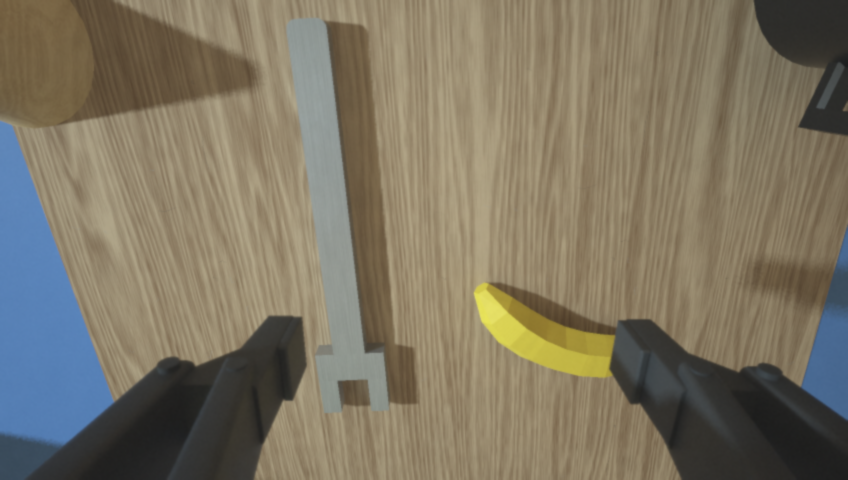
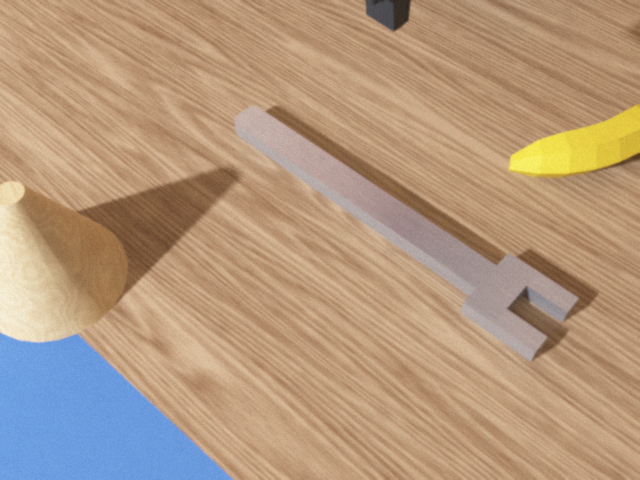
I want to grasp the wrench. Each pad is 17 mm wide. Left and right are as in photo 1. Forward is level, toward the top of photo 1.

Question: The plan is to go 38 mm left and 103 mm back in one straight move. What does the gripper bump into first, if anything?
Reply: Nothing
